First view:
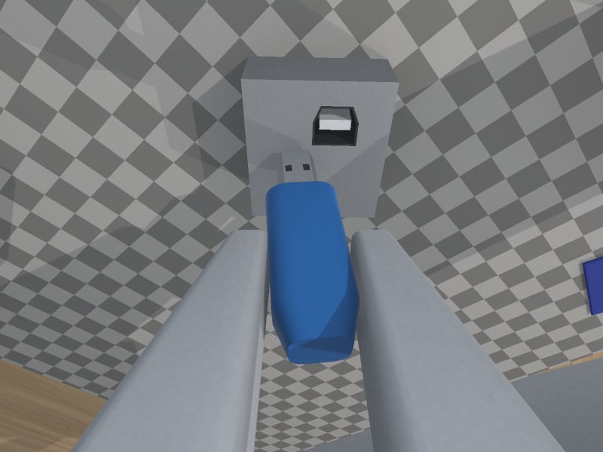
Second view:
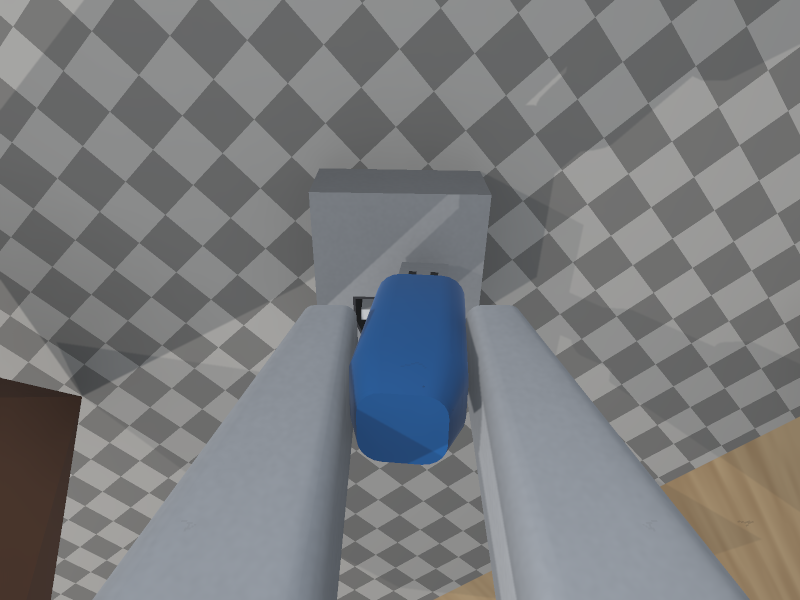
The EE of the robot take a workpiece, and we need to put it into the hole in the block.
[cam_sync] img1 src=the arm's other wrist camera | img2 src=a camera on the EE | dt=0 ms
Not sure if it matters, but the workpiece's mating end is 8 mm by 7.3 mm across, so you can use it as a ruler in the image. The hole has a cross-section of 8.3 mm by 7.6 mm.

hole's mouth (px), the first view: x=335, y=126
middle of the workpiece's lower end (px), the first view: x=295, y=163
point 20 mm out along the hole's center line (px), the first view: x=342, y=182
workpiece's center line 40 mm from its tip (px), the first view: x=319, y=339
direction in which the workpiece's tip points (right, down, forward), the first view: [-0.10, -0.74, 0.66]
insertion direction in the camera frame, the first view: [0.01, -0.65, 0.76]
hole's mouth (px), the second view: x=378, y=316
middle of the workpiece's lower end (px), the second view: x=424, y=282
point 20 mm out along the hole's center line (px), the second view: x=374, y=387
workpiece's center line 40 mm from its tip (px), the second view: x=403, y=419
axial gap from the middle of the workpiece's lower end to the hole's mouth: 1.3 mm
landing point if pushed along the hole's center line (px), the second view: x=424, y=278
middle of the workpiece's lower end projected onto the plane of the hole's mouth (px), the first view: x=295, y=160
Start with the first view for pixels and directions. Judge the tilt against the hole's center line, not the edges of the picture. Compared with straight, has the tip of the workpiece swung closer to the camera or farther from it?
closer
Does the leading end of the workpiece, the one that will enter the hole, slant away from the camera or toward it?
toward
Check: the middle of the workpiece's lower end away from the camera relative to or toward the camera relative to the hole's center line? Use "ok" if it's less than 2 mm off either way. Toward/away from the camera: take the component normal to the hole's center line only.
away
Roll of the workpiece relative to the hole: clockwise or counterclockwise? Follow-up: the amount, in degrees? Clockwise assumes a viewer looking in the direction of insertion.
counterclockwise, 1 degree
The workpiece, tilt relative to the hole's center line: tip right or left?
left
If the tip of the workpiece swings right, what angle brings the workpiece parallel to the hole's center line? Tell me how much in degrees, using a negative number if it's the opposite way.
6
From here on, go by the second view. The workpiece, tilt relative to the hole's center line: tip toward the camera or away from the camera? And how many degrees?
away, 8 degrees
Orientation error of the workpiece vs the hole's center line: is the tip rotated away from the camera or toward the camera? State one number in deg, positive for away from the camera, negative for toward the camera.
8
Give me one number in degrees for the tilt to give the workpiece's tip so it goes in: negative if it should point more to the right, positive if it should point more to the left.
+6°
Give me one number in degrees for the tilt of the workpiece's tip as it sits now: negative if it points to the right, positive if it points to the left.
-6°
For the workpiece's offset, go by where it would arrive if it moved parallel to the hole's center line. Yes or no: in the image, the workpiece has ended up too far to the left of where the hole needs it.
No
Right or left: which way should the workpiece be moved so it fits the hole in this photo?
left
